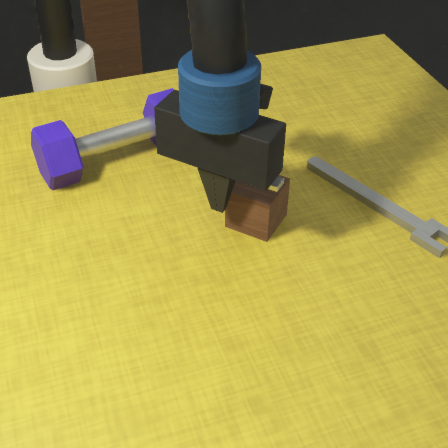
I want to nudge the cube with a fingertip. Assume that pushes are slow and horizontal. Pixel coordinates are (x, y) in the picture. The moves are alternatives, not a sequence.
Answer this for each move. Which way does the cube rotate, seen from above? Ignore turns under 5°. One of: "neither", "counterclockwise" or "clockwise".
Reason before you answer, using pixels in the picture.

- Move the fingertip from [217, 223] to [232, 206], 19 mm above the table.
Center of mass: [257, 202]
Looking along the push, its line passes 22 mm left of the center of mass.
Pushing on the left turns it clockwise.
Answer: clockwise

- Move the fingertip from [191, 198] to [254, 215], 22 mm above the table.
Center of mass: [257, 202]
Looking along the push, its line passes 17 mm right of the center of mass.
Pushing on the right turns it counterclockwise.
Answer: counterclockwise

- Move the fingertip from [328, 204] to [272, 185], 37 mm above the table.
Center of mass: [257, 202]
Looking along the push, its line passes 18 mm right of the center of mass.
Pushing on the right turns it counterclockwise.
Answer: counterclockwise

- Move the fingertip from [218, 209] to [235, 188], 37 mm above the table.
Center of mass: [257, 202]
Looking along the push, its line passes 23 mm left of the center of mass.
Pushing on the left turns it clockwise.
Answer: clockwise

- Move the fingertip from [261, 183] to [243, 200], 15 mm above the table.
Center of mass: [257, 202]
Looking along the push, its line passes 20 mm right of the center of mass.
Pushing on the right turns it counterclockwise.
Answer: counterclockwise
